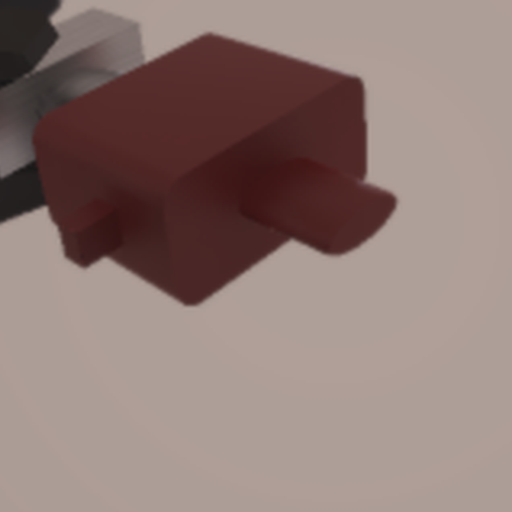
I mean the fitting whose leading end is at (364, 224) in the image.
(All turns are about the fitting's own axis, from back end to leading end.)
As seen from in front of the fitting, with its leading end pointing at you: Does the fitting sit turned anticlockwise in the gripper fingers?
No

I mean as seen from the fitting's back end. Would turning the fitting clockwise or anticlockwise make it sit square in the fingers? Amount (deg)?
Clockwise, 17°
